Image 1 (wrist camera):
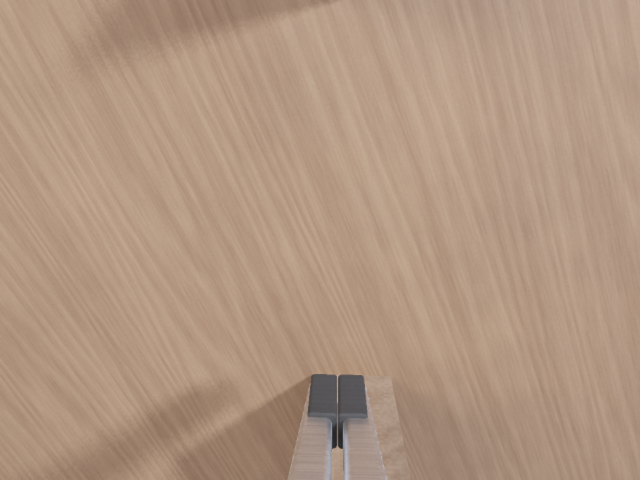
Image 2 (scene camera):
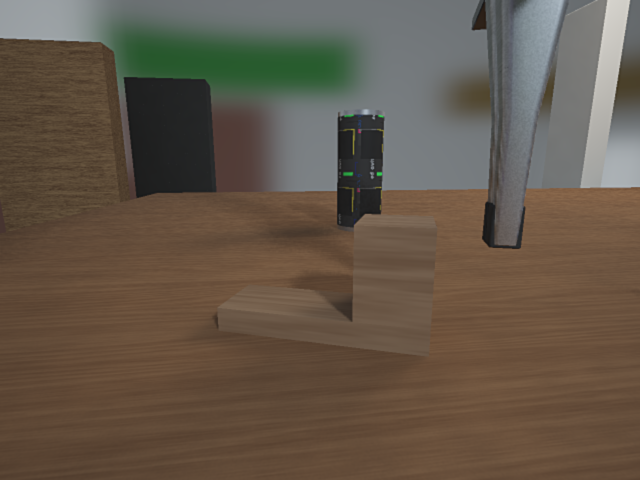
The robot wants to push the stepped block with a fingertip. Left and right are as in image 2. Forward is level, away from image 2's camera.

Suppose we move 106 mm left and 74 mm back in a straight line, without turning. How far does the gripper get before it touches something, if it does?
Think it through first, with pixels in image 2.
Path of the gripper's tip: (500, 244) to (185, 318)
Height above the table: 43 mm to 43 mm
After 33 mm, a finger hits the stepped block at (437, 228).
Answer: About 33 mm
